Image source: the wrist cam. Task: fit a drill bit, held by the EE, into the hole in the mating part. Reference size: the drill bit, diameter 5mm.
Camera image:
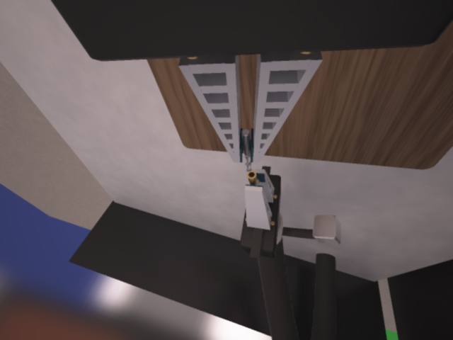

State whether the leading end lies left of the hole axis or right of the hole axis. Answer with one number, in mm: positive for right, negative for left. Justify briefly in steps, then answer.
Leading end at (248, 170), hole at (251, 174)
Gap along the axis ≈ 12.7 mm
Pushed straight in, it lands at (250, 177)
Its miss has a component of 1.8 px left
Scale that way ≈ 1.13 px/mm
Offset = 1.8 / 1.13 = 1.6 mm
Answer: -1.6
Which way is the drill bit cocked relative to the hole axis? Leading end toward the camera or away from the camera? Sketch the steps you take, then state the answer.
If it were straight, the drill bit would be seen about 30° from end-on
It's seen about 24° from end-on
Its tail end leans 30 - 24 = 6° toward the camera, so its leading end points away from the camera
Answer: away
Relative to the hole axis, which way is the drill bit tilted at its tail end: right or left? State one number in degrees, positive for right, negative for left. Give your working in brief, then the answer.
Leading end at (248, 170)
50 mm back along its center line: (246, 137)
If it were straight, that would be at (238, 131)
The difference has a component of 6.1 px right
At about 1.64 px/mm, that's 6.1 / 1.64 = 3.7 mm
Its tail end leans asin(3.7 / 50) = 4° that way, so its leading end points left
Answer: +4
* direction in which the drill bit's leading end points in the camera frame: [0.14, 0.40, 0.91]
